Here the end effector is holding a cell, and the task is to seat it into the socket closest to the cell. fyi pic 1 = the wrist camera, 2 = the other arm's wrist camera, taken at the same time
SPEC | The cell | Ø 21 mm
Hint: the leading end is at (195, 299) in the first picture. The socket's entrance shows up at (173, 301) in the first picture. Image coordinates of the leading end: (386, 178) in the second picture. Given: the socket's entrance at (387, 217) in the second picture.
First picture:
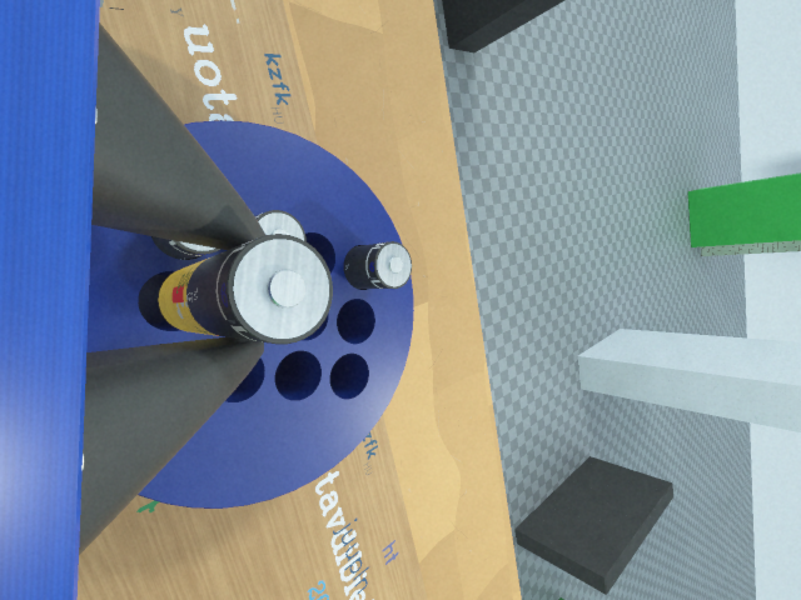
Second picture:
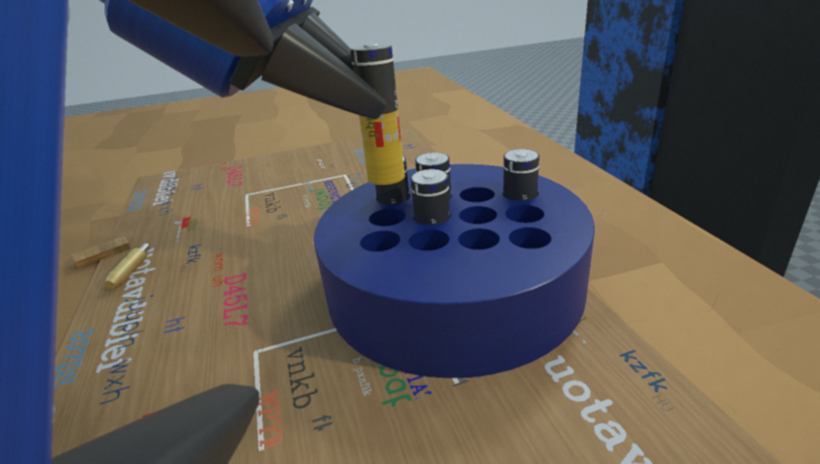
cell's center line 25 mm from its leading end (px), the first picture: (217, 297)
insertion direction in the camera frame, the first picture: [-0.63, -0.02, 0.78]
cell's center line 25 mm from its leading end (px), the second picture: (381, 135)
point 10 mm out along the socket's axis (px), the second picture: (385, 201)
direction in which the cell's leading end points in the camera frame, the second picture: [0.07, 0.89, 0.45]
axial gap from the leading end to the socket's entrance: 24.3 mm
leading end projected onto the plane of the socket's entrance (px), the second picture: (390, 215)
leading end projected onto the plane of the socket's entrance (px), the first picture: (179, 298)
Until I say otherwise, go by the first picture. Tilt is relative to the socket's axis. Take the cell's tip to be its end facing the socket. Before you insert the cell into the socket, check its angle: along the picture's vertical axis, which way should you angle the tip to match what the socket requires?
Up
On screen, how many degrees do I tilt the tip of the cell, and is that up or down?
3°, up
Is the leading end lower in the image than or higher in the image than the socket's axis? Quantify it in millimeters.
1.1 mm higher
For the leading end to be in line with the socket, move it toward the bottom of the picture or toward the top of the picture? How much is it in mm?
1.1 mm down
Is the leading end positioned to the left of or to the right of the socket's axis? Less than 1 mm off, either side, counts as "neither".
right
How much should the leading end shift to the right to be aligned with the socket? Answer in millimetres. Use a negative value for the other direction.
-2.1
